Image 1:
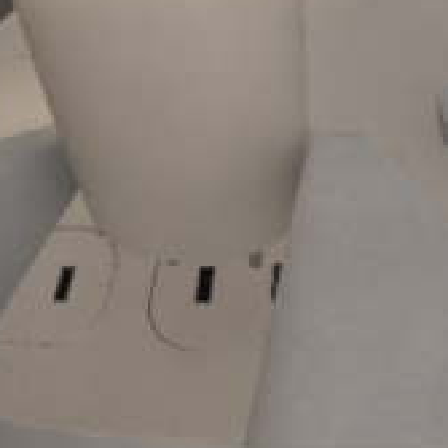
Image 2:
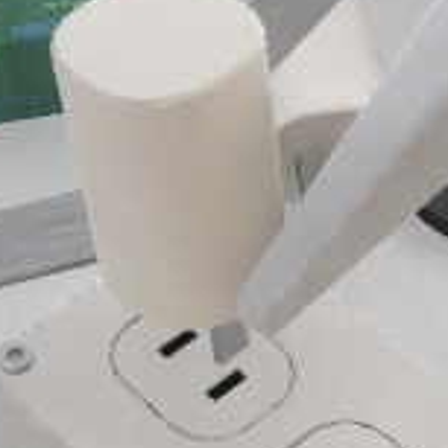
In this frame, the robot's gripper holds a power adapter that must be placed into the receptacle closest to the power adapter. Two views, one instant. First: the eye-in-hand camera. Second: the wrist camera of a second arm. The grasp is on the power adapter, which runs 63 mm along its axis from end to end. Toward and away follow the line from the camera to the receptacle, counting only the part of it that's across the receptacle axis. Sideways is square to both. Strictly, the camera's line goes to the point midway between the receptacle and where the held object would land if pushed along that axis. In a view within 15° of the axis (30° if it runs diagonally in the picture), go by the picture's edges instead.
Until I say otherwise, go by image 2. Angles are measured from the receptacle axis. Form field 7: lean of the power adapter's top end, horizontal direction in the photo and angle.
Left, 3.8°

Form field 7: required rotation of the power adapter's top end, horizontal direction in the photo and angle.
Right, 3.8°

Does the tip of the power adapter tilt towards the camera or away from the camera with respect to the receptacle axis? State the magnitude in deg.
towards, 5.1°

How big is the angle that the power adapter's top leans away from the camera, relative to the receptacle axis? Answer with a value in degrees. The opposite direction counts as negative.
5.1

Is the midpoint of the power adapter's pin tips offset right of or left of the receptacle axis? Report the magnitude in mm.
right, 1.3 mm

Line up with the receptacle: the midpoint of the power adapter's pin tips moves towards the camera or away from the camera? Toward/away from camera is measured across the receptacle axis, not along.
away

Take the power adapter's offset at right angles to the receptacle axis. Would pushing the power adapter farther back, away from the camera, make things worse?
No

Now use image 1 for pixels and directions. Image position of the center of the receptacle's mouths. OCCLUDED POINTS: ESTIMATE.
(242, 283)

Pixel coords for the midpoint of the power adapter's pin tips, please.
(216, 251)

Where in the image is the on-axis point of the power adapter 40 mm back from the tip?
(172, 44)

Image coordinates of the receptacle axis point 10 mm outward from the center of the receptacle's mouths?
(227, 248)

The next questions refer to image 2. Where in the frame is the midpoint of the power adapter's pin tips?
(207, 336)

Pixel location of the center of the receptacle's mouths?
(201, 363)

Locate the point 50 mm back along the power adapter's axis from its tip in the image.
(168, 106)

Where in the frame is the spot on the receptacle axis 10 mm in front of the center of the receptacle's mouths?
(199, 327)

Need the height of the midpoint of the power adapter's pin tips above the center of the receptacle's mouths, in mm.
9.3 mm

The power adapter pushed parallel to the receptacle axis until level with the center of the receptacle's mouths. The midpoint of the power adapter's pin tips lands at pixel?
(209, 369)

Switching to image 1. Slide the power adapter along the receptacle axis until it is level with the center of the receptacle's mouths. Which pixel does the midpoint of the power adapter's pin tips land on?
(230, 284)

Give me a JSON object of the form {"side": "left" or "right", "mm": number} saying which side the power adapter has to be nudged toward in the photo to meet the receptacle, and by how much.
{"side": "right", "mm": 1.8}
